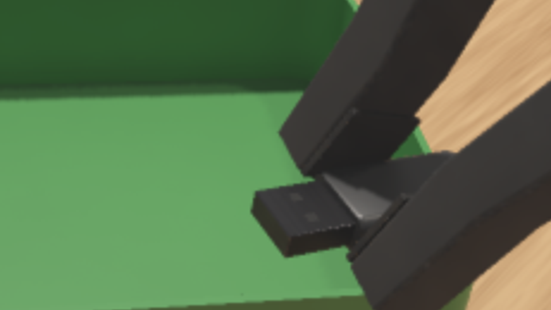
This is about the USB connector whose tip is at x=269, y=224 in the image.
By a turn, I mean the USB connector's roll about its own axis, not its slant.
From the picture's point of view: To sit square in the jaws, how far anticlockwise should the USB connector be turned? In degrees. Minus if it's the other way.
-13

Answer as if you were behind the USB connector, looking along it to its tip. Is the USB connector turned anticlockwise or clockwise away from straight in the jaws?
clockwise

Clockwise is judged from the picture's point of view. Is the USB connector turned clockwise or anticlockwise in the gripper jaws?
anticlockwise

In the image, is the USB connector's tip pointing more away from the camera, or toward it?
toward
